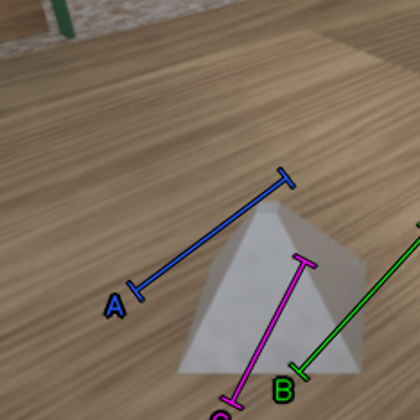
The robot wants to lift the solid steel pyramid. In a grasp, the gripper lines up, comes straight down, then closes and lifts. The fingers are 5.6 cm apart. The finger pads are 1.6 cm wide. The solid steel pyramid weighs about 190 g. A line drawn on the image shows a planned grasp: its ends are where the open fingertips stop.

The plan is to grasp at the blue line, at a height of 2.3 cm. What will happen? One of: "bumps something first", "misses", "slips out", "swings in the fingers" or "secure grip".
slips out
